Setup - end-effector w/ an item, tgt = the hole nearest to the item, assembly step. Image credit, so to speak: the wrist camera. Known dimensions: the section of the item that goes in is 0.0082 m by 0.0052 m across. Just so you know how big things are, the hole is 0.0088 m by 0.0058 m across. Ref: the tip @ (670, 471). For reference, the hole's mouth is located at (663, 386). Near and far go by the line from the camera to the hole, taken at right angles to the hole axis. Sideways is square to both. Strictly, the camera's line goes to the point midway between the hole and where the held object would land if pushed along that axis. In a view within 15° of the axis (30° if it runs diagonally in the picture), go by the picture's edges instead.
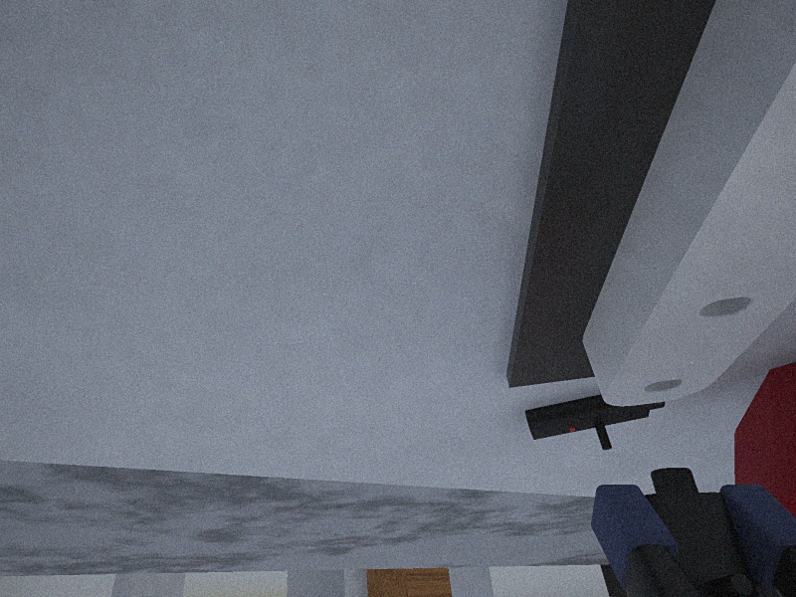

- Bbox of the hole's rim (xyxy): [644, 379, 683, 392]
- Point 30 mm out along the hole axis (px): (723, 524)
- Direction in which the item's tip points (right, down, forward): [0.00, -0.81, 0.58]
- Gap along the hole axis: 19 mm
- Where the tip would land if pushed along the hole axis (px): (637, 390)

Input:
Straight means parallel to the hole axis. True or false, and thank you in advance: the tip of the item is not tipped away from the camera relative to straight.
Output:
False

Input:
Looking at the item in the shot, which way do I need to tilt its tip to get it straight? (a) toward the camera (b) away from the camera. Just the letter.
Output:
a

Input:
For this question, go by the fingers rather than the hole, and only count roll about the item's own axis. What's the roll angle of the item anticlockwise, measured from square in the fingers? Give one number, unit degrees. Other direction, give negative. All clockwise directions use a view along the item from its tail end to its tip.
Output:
5

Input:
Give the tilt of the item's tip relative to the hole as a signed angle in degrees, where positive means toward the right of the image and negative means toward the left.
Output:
+4°
